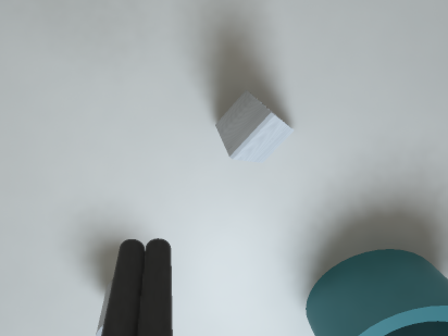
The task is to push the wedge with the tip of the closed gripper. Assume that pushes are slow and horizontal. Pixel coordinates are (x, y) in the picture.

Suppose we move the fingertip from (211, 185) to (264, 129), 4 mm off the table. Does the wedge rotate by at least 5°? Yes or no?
Yes
